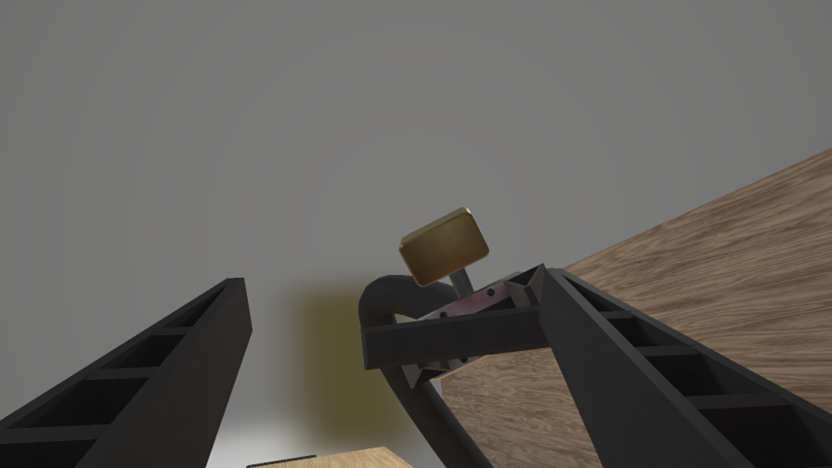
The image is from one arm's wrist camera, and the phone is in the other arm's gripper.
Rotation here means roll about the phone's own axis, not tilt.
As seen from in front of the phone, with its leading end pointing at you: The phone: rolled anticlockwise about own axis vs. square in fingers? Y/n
No
